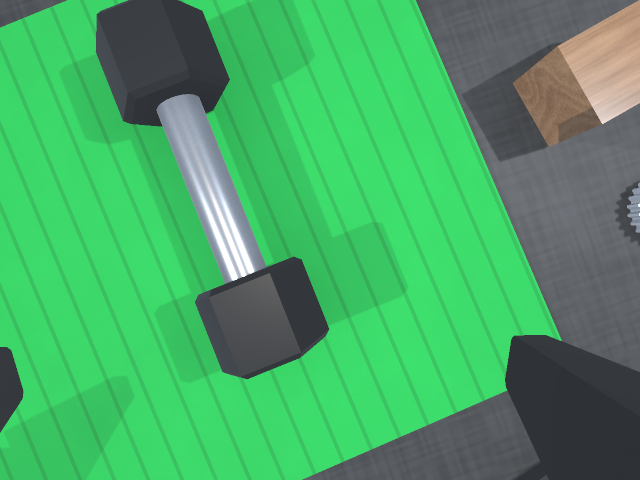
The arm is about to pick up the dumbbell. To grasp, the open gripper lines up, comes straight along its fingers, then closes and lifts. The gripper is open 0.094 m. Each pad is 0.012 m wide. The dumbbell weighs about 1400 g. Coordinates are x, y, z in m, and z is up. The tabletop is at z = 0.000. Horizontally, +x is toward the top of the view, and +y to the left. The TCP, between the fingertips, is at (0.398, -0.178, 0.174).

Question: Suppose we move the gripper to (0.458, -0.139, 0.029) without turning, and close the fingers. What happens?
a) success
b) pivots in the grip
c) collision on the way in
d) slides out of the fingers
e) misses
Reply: d

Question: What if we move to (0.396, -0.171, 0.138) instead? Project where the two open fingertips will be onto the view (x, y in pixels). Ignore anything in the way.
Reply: (86, 339) and (423, 331)

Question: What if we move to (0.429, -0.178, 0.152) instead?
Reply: (84, 218) and (465, 211)
